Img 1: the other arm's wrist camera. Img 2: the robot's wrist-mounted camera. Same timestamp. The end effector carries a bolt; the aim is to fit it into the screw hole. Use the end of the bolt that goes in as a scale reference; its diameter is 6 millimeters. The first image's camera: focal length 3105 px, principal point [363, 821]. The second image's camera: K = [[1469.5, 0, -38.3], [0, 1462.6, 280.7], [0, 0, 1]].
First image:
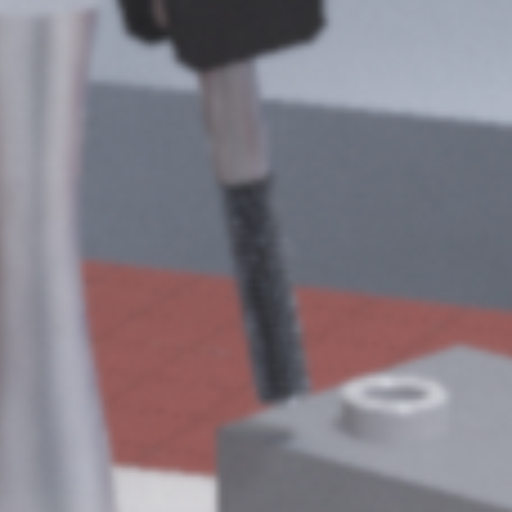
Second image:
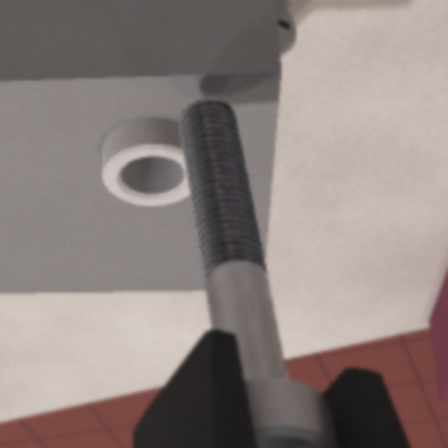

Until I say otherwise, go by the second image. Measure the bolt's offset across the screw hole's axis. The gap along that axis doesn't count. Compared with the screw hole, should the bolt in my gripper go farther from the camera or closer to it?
It should go farther from the camera.
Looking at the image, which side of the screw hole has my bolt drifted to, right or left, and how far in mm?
Right, 5.9 mm
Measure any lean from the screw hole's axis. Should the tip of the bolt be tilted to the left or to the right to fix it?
The tip should be tilted to the right.
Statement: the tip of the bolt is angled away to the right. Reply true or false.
false
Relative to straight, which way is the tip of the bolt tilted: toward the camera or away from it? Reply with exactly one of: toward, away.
away
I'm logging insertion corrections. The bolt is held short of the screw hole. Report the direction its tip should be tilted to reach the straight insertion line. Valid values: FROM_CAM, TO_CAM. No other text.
TO_CAM
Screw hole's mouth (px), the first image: [394, 390]
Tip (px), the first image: [284, 395]
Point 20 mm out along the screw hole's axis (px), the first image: [399, 199]
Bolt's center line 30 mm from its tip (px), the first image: [233, 109]
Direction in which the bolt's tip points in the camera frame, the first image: [0.15, 0.86, 0.49]
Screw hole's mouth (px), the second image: [152, 178]
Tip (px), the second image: [206, 118]
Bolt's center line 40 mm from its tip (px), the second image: [261, 421]
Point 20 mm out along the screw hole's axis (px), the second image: [154, 332]
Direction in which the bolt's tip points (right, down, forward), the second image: [0.00, -0.72, 0.69]
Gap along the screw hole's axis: 0.7 mm
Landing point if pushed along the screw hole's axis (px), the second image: [206, 113]
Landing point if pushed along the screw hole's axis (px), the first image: [284, 402]
